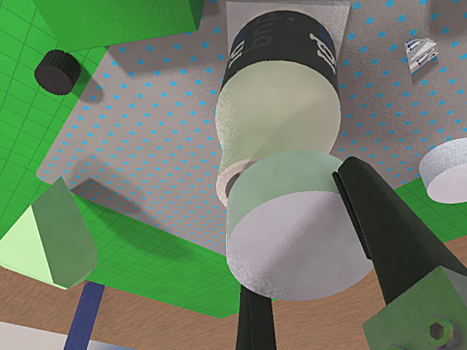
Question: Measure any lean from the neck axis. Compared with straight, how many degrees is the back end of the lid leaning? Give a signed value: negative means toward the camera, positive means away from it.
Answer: -16°

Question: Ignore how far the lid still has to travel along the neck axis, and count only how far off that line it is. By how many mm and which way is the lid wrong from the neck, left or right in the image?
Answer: 9.6 mm right

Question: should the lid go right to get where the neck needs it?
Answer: no

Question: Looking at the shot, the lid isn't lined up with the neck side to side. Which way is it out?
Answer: Right

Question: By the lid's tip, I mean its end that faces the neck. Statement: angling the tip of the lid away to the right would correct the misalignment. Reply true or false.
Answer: true

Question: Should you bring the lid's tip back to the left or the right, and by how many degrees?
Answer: The right, 9°

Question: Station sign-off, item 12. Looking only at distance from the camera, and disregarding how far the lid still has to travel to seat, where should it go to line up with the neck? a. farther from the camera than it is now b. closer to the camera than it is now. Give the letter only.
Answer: a

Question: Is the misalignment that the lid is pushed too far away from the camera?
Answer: No
